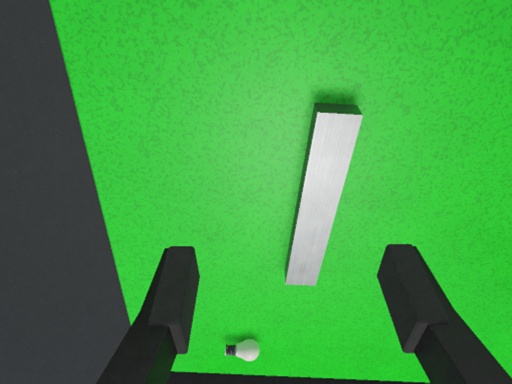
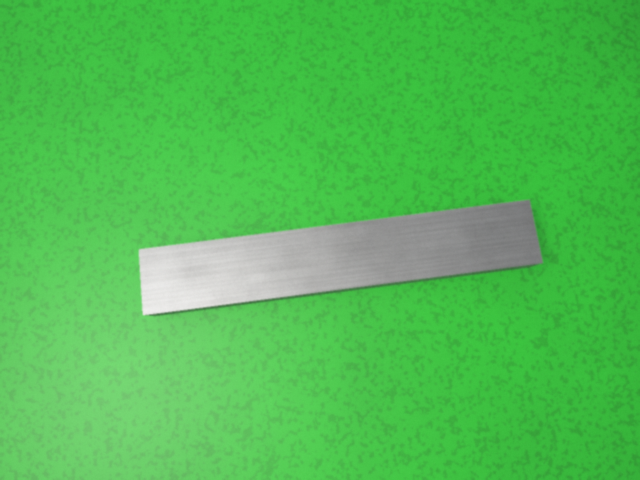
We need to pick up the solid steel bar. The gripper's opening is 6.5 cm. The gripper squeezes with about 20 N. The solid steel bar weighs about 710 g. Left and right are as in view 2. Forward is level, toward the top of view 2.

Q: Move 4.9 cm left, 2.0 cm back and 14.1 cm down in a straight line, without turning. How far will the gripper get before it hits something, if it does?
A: About 13.7 cm
